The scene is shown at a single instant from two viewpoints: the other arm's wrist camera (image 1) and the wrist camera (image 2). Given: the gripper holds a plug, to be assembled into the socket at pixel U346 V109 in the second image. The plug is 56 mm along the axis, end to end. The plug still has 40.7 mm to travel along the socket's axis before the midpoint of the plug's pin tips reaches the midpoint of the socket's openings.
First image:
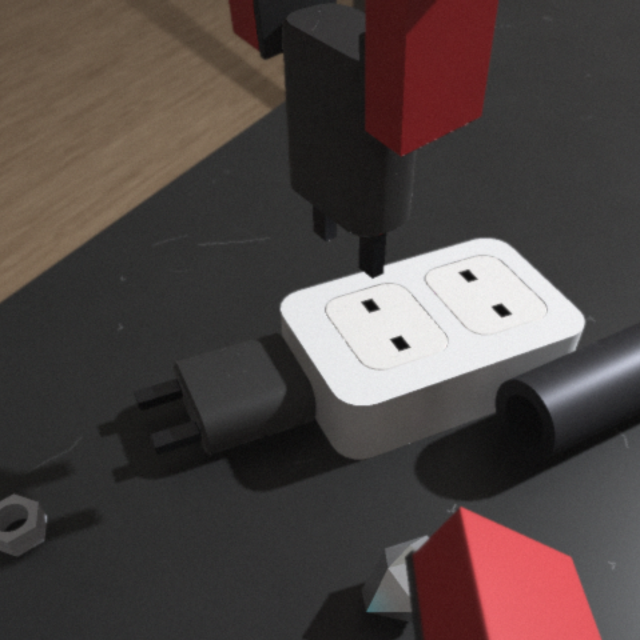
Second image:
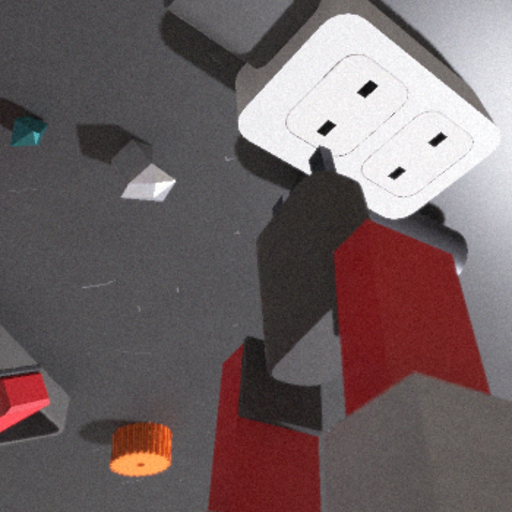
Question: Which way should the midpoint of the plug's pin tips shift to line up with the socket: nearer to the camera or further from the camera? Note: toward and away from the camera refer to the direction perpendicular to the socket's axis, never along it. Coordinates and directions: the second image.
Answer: Further
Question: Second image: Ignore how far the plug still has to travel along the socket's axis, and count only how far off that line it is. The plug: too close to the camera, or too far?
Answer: Too close
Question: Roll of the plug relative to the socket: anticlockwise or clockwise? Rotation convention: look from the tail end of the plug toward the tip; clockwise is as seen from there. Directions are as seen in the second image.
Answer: Anticlockwise
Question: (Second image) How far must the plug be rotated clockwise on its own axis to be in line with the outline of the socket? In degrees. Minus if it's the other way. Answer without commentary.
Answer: 10.5
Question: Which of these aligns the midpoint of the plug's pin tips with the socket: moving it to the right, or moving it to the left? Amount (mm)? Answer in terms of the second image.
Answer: Right, 20.5 mm
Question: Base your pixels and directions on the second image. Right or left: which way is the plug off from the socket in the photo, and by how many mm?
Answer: Left, 20.5 mm
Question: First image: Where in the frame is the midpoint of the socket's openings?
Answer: [385, 324]
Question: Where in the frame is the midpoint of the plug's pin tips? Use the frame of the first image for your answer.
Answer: [347, 253]
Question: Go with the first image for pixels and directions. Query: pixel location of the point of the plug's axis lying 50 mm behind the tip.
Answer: [350, 61]
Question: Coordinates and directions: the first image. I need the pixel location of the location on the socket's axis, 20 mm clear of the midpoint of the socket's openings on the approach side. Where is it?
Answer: [389, 275]
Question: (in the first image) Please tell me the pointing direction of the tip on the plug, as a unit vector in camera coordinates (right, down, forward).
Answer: [0.01, 0.61, 0.79]
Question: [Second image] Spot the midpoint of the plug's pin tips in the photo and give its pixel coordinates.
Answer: [300, 178]
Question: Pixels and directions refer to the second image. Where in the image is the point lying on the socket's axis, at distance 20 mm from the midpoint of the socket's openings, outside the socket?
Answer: [357, 143]
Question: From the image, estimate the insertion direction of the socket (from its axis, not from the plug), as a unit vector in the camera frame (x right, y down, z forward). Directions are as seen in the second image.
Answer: [-0.11, -0.66, 0.74]
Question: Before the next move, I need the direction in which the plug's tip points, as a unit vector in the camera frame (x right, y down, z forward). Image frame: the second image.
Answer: [-0.12, -0.65, 0.75]
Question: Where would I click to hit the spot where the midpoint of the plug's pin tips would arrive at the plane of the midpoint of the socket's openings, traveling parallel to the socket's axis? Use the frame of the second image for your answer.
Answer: [286, 100]
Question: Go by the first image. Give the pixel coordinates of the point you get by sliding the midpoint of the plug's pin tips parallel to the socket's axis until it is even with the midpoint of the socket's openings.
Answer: [344, 359]
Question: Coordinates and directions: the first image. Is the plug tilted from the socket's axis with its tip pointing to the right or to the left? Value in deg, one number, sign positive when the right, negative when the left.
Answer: 0.4
